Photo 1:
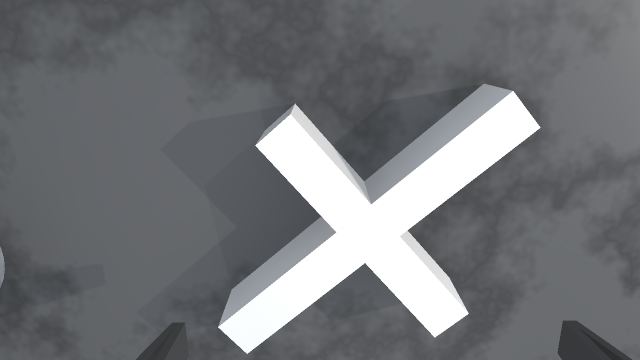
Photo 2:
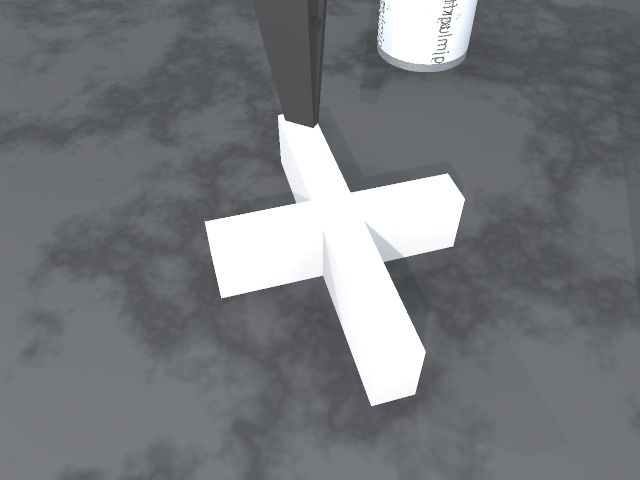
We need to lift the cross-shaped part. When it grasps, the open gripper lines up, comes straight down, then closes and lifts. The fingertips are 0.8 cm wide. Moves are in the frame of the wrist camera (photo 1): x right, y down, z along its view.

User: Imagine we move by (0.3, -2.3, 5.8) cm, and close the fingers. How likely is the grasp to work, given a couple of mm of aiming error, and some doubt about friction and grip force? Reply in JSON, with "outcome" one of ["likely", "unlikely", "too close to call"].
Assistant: {"outcome": "too close to call"}
